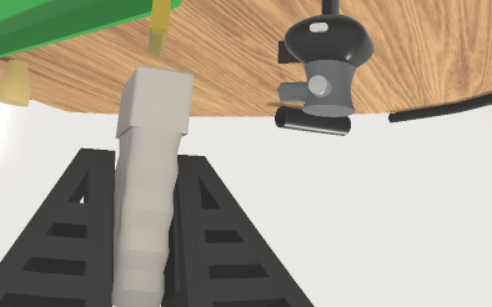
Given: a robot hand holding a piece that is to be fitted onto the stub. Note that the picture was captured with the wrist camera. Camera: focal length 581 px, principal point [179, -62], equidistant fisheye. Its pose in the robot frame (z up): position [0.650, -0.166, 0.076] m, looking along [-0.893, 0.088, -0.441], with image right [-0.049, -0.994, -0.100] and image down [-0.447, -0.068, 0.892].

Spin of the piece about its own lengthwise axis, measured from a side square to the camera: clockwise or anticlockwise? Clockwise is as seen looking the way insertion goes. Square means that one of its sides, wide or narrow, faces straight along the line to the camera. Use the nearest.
clockwise
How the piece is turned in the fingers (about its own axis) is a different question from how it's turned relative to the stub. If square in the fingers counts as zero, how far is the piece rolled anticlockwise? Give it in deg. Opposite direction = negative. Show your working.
Across its leading end, its midline runs from [129, 77] to [180, 85]
Square in the fingers, that would run from [129, 77] to [180, 85]
So it's rolled about 0°
So: 0
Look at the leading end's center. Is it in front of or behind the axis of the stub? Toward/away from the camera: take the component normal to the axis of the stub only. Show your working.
Leading end at [154, 81], stub at [156, 45]
Gap along the axis ≈ 7.2 mm
Pushed straight on, it lands at [159, 39]
Its miss has a component of 6.3 px toward the viewer
Scale that way ≈ 1.61 px/mm
Offset = 6.3 / 1.61 = 3.9 mm
So: in front
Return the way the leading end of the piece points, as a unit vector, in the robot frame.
[0.00, -0.01, -1.00]
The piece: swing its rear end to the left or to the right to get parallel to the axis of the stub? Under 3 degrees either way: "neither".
neither
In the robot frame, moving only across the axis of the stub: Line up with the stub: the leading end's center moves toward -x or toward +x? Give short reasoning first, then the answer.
Move to the right ≈ -0.4 mm, along [-0.11, -0.99, 0.00]
Move away from the viewer ≈ 3.9 mm, along [-0.99, 0.11, 0.00]
x: -0.4 × -0.11 + 3.9 × -0.99 = -3.8 mm
So: -x
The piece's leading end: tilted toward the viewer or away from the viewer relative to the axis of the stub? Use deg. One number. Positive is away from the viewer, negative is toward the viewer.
0
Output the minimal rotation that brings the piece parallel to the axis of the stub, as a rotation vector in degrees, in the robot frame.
[0, 0, 0]
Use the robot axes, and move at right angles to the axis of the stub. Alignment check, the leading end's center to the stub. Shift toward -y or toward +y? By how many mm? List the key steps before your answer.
Move to the right ≈ -0.4 mm, along [-0.11, -0.99, 0.00]
Move away from the viewer ≈ 3.9 mm, along [-0.99, 0.11, 0.00]
y: -0.4 × -0.99 + 3.9 × 0.11 = 0.8 mm
So: +y, 0.8 mm
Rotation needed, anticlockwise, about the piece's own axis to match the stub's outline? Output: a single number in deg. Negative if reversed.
8
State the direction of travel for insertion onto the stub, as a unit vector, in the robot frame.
[0.00, 0.00, -1.00]
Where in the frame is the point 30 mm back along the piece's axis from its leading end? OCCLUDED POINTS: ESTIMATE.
[132, 267]
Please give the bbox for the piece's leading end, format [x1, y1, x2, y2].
[122, 64, 194, 95]
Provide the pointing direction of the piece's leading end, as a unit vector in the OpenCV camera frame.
[0.11, -0.89, 0.44]
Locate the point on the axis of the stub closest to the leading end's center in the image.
[151, 86]
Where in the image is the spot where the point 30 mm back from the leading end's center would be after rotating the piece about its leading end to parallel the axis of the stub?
[133, 267]
